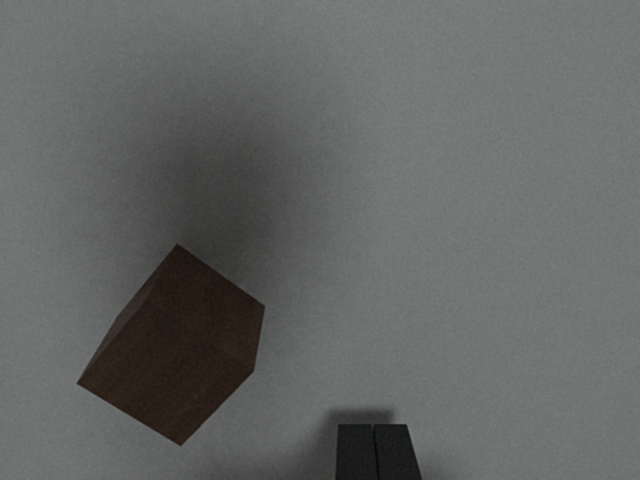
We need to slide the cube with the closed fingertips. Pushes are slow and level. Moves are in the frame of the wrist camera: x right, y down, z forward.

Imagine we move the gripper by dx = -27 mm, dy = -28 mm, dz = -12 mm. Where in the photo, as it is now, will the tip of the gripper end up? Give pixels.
(220, 312)

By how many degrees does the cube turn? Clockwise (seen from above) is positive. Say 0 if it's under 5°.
-43
